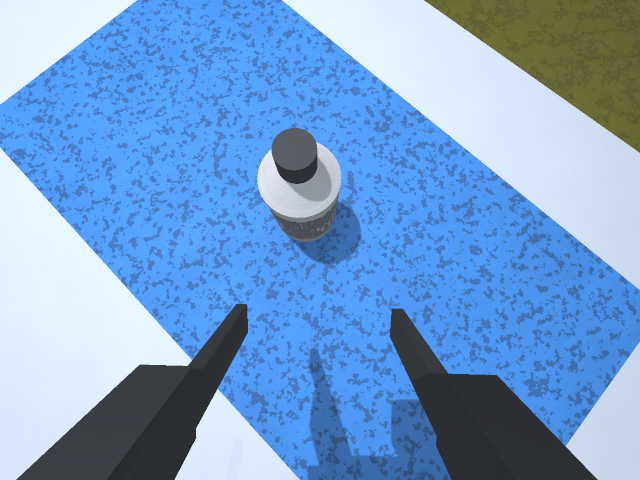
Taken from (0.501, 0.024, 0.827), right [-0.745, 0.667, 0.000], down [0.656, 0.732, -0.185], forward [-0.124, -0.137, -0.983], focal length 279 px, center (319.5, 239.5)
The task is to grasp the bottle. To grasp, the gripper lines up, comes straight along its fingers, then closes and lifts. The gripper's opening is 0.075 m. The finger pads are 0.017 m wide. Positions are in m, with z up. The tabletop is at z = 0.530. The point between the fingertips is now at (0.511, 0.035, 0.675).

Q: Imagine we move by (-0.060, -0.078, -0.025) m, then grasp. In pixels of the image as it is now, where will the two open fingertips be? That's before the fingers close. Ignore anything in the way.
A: (253, 165) and (363, 168)

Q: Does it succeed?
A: Yes

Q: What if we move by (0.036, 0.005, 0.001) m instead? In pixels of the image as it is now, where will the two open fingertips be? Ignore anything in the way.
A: (198, 376) and (347, 380)

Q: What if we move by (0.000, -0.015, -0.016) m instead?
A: (238, 297) and (365, 300)

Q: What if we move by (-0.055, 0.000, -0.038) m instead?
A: (324, 257) and (434, 260)

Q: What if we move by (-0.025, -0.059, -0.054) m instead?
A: (242, 229) and (341, 231)

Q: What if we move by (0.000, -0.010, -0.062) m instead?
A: (260, 301) and (360, 303)

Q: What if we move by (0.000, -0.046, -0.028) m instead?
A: (213, 259) and (329, 262)

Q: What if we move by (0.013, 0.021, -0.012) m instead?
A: (258, 361) and (394, 365)
